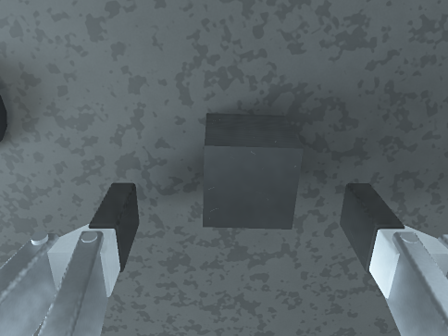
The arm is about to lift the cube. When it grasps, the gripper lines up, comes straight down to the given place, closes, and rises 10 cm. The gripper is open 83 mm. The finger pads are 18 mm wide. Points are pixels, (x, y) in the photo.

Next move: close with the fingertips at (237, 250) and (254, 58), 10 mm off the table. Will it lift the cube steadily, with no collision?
Yes
